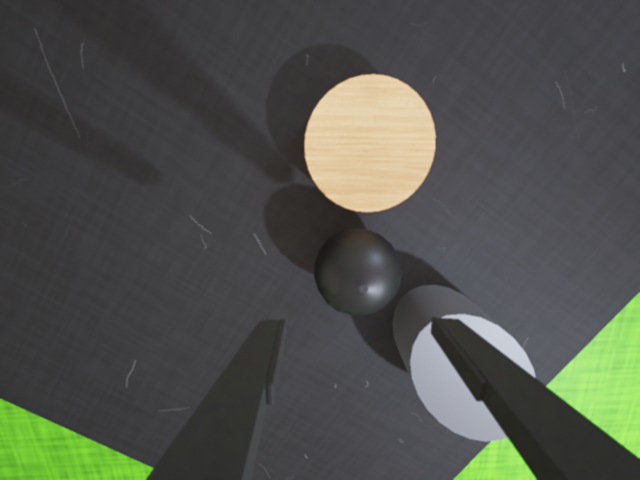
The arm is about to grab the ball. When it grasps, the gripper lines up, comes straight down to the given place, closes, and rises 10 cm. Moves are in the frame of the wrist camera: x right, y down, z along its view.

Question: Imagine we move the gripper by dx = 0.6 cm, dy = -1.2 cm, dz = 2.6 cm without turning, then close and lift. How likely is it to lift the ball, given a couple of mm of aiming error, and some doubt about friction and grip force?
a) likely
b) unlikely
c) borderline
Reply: b

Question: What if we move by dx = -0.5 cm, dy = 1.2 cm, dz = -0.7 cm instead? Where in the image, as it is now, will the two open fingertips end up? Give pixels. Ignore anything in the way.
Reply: [269, 365] and [422, 363]

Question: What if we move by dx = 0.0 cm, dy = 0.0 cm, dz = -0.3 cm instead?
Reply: [285, 328] and [433, 327]
